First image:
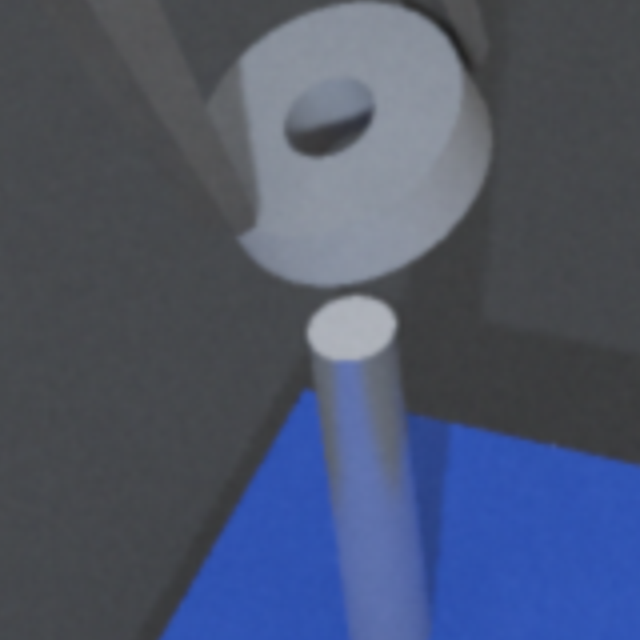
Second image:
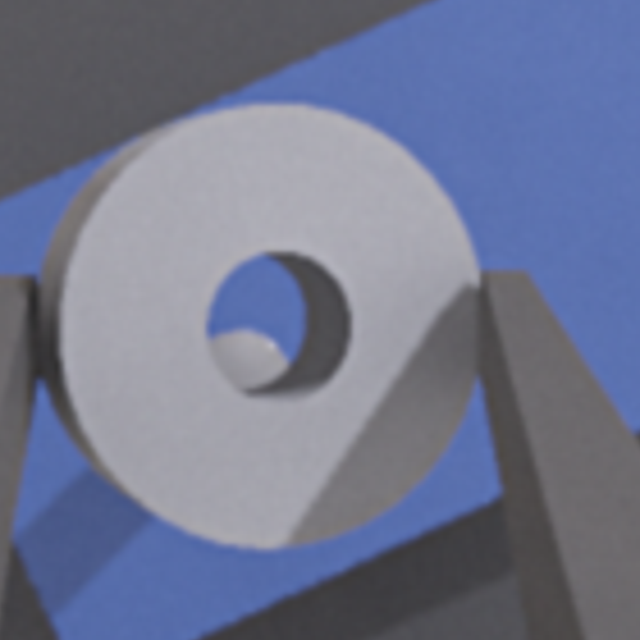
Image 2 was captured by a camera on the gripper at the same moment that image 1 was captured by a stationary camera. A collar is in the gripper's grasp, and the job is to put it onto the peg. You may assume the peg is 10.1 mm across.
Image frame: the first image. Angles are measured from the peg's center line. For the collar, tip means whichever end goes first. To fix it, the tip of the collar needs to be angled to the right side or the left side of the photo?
It needs to be angled to the left side.

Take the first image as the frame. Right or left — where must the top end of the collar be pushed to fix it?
It must be pushed to the right.

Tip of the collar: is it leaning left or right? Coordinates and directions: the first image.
Right.

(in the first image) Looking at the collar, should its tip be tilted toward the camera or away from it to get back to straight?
toward

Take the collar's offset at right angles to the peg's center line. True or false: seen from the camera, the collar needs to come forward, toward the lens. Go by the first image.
False

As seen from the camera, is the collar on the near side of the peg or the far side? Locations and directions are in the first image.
near

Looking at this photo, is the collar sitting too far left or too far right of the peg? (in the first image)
It's sitting too far right.

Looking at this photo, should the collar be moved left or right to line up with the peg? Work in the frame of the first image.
It should be moved left.
